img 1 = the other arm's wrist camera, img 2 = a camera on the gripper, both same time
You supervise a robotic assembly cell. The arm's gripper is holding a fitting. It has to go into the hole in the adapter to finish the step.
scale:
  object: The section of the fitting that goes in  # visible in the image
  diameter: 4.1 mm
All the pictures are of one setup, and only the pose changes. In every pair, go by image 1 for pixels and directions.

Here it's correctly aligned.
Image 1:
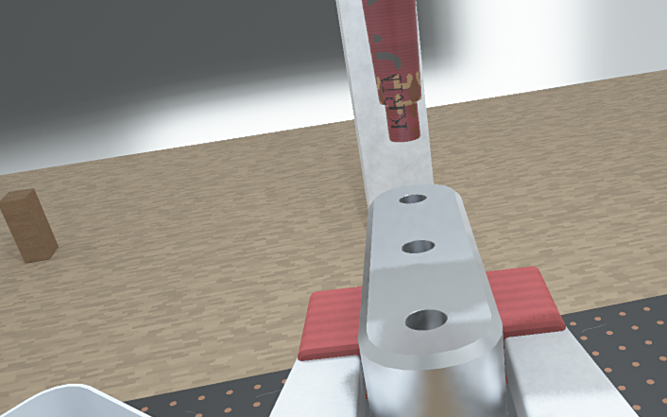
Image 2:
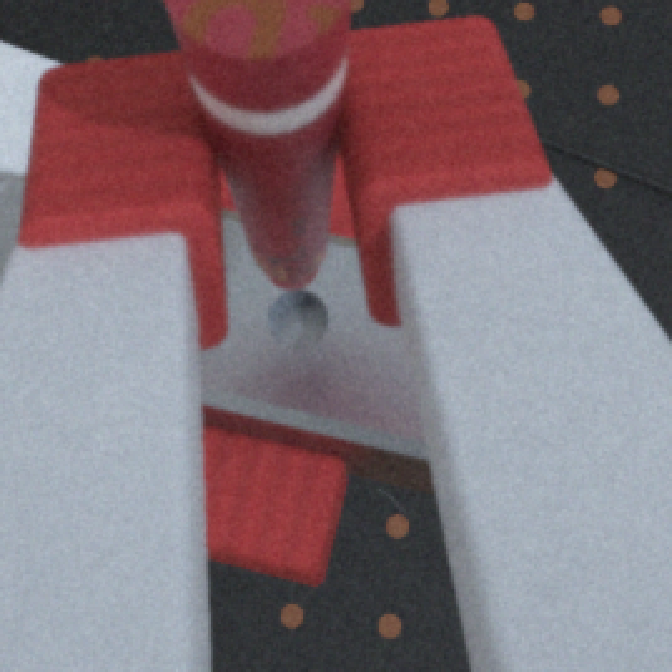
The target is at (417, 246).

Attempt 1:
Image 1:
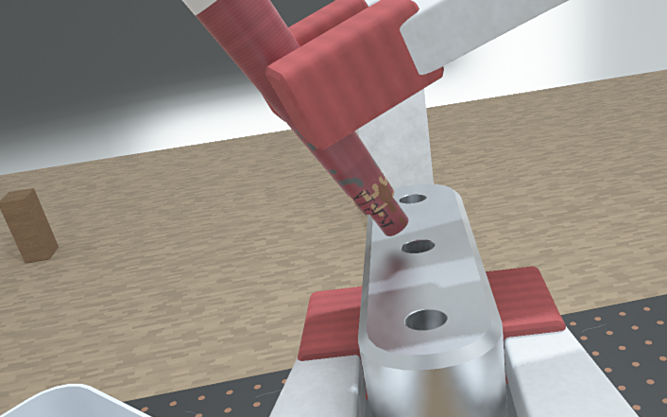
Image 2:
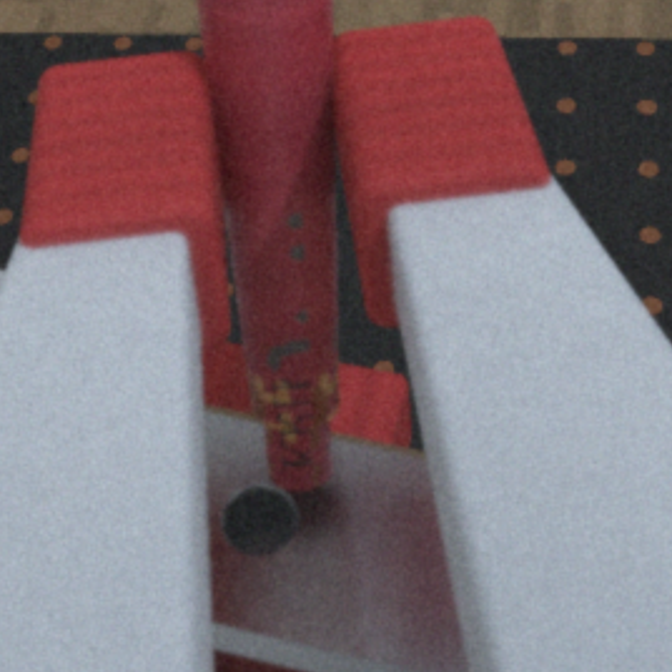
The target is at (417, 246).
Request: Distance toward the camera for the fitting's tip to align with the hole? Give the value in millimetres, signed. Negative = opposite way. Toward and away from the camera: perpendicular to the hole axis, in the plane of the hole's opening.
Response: 2.2

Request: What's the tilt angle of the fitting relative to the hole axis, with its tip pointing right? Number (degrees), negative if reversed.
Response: 26
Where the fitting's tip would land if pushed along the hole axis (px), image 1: (399, 242)

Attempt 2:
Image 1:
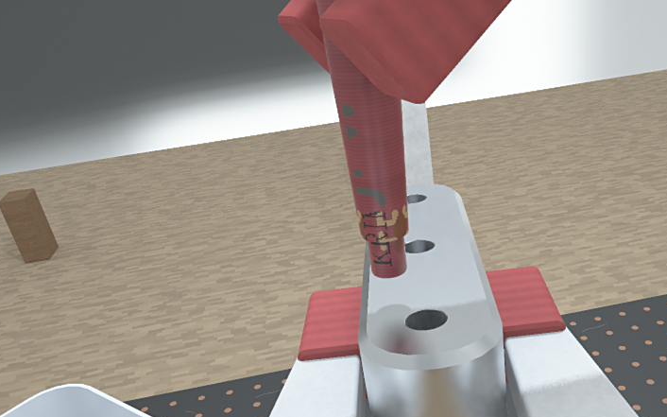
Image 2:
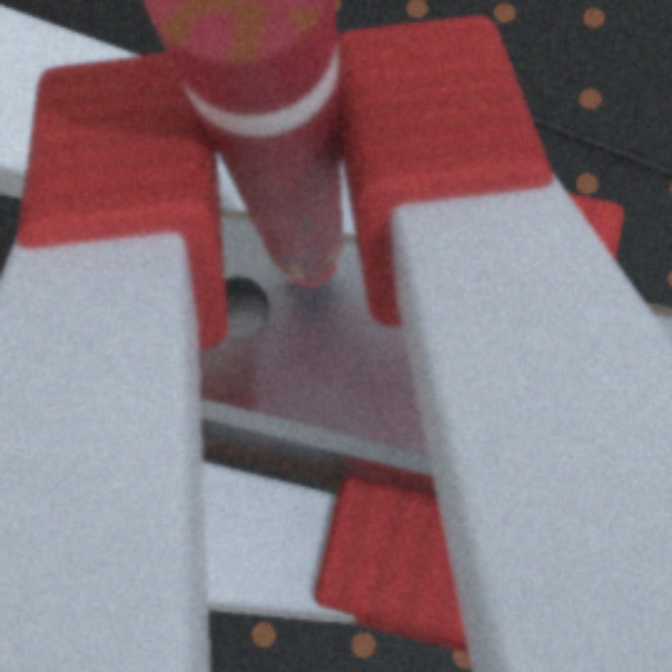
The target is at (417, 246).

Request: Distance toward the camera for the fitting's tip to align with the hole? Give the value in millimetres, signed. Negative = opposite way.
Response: -16.0

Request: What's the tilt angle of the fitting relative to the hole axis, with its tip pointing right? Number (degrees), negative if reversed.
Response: -1
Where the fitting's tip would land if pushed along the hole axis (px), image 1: (394, 303)

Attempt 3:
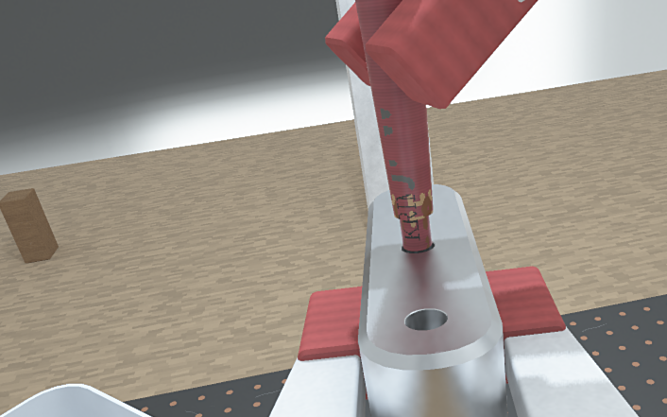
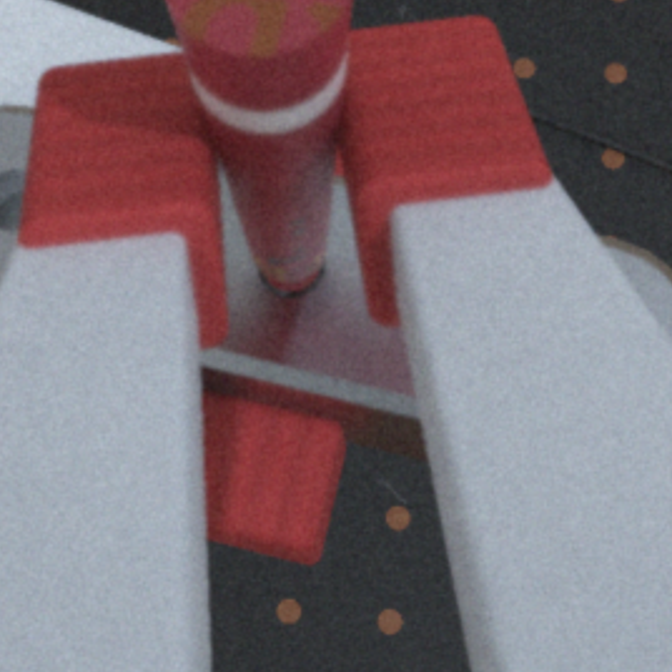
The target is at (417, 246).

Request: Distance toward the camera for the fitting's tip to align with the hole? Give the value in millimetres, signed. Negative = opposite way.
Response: 0.0

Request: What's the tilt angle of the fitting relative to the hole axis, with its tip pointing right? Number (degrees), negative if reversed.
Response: 0
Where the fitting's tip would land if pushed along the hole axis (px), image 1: (417, 246)

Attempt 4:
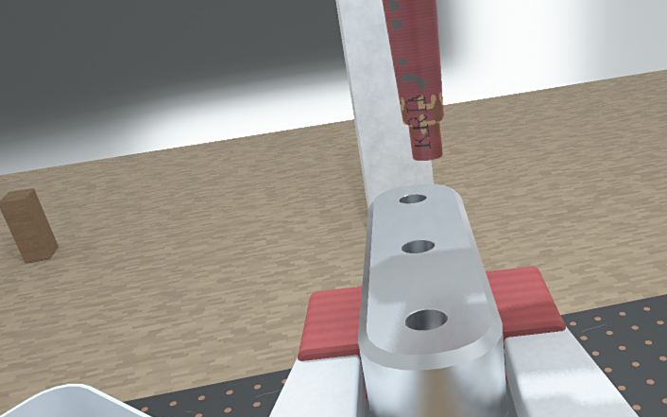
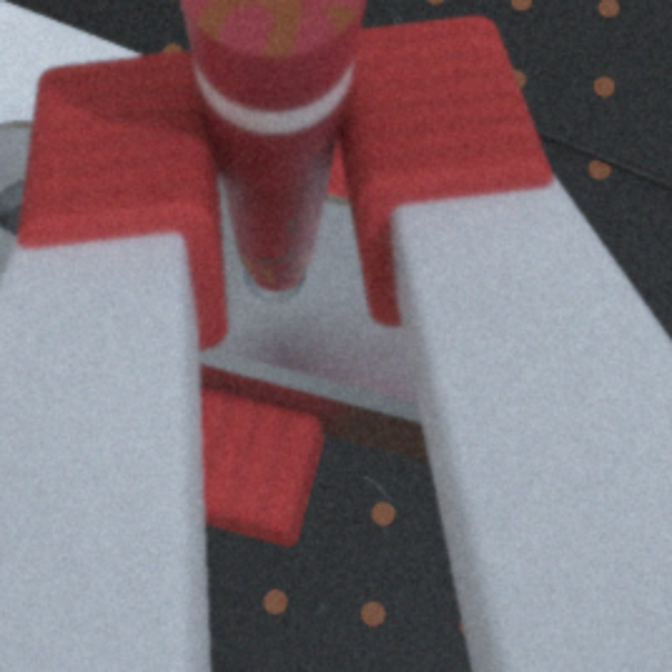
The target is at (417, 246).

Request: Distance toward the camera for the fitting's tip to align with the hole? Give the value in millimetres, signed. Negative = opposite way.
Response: 1.3

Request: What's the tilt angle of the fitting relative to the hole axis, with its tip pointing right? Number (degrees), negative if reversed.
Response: 1
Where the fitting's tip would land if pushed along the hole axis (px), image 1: (436, 240)
